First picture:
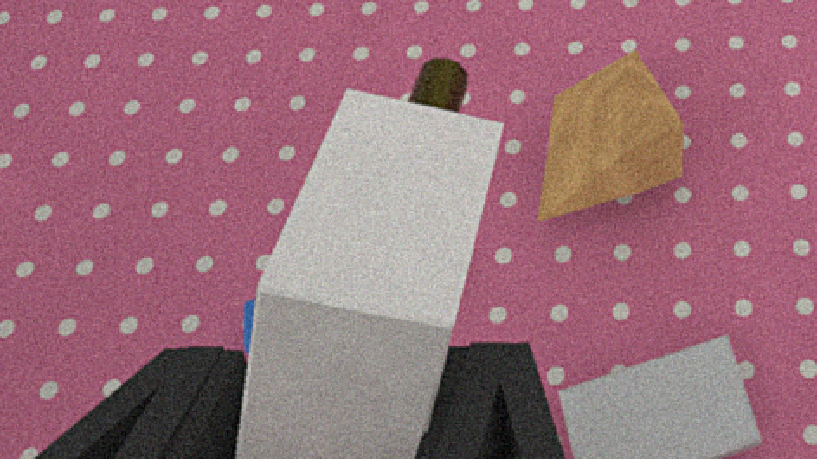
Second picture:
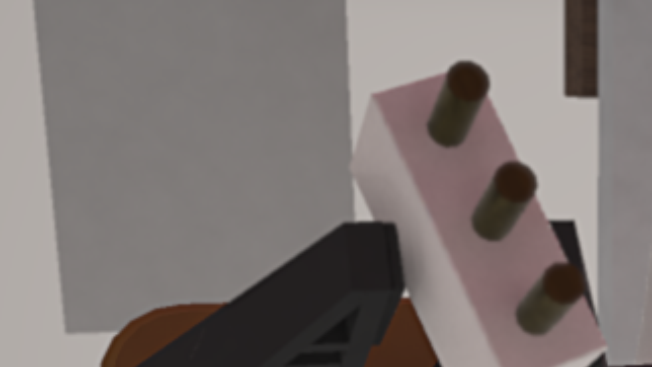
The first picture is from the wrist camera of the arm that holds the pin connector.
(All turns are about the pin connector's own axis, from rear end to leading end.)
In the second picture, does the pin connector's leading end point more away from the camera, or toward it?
Toward
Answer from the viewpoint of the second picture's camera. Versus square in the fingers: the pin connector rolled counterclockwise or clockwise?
Counterclockwise
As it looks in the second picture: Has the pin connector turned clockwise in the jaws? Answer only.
No
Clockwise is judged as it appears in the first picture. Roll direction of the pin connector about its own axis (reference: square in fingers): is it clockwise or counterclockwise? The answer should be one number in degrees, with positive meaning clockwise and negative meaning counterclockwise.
18
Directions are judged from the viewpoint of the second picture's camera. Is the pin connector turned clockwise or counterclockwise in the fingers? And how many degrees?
18° counterclockwise
